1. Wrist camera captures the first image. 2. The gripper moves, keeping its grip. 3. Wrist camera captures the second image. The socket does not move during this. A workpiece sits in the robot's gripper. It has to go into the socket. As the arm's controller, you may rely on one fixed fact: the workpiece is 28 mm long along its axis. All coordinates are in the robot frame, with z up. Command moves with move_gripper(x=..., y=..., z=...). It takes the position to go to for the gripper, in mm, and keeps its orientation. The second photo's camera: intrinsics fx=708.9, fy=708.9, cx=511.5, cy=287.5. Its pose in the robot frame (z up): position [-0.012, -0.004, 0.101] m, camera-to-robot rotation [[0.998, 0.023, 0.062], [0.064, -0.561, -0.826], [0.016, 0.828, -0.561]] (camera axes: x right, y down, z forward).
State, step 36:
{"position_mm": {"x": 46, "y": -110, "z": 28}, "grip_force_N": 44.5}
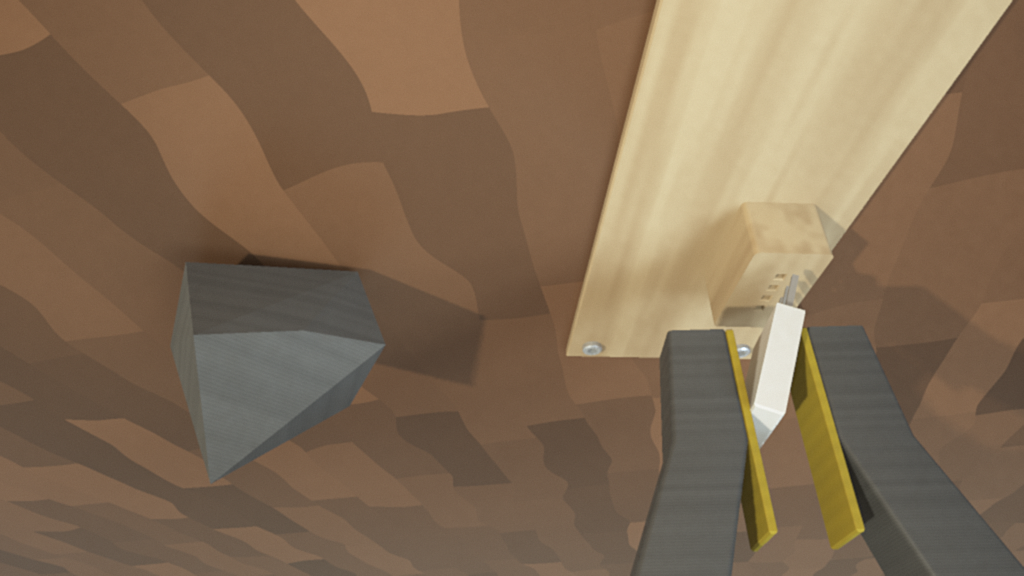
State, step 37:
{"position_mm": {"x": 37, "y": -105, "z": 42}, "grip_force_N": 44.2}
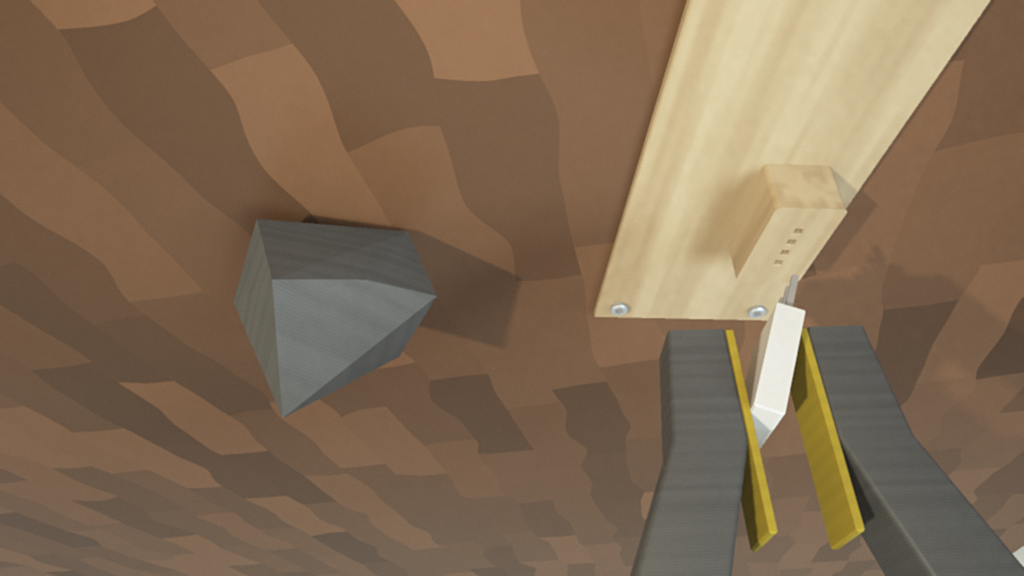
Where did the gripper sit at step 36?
{"x": 46, "y": -110, "z": 28}
